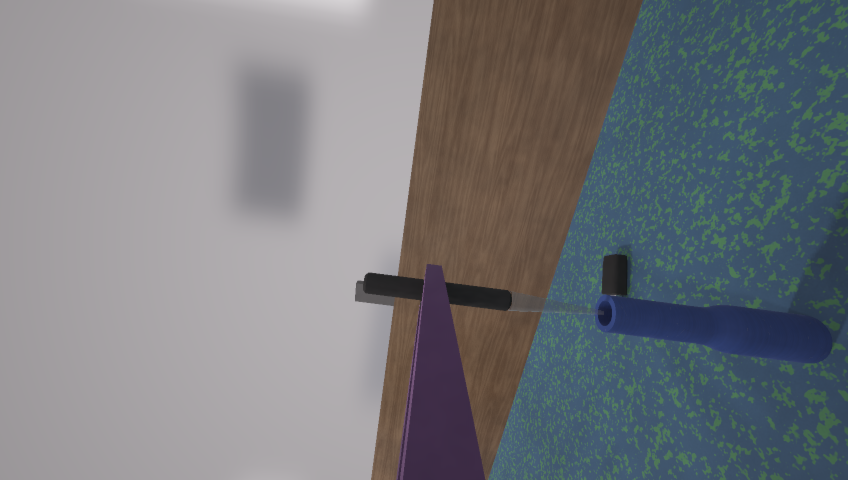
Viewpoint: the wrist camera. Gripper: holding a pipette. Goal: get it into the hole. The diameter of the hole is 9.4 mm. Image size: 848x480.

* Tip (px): (603, 312)
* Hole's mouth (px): (604, 313)
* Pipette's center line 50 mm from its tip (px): (470, 295)
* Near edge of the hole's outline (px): (612, 314)
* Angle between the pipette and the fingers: 90 degrees
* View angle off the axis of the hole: 59 degrees
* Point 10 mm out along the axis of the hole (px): (578, 309)
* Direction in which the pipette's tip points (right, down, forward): [0.99, 0.13, 0.05]
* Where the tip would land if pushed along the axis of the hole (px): (603, 312)
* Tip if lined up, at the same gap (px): (604, 313)
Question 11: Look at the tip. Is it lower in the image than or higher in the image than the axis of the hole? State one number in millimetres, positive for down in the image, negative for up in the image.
-0.1
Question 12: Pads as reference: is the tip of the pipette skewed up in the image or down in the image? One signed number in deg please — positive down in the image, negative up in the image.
0
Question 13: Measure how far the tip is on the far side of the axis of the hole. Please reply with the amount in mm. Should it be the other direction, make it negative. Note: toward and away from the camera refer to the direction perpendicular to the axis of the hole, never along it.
0.8
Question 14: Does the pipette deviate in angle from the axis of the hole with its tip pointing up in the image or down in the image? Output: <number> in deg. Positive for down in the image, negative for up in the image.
0
